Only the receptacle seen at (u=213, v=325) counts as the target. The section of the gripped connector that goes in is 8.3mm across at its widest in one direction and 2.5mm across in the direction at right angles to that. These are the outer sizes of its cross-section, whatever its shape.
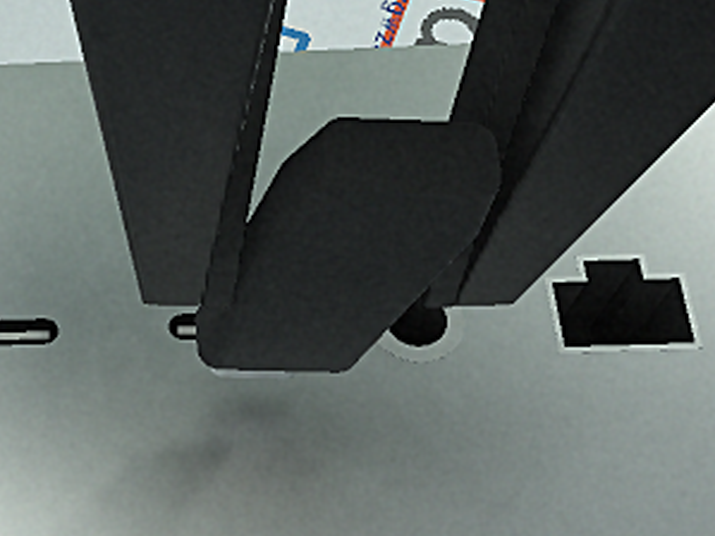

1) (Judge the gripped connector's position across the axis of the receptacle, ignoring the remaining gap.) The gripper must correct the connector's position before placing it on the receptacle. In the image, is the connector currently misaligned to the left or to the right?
To the right
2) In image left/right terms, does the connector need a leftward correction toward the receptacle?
Yes
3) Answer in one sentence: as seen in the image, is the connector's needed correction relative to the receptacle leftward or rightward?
Its needed correction is leftward.
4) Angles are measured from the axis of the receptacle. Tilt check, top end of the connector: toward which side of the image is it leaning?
Right
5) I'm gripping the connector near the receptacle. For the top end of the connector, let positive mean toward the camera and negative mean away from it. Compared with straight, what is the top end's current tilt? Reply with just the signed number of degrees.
2.3
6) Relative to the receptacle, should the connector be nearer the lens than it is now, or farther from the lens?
Farther
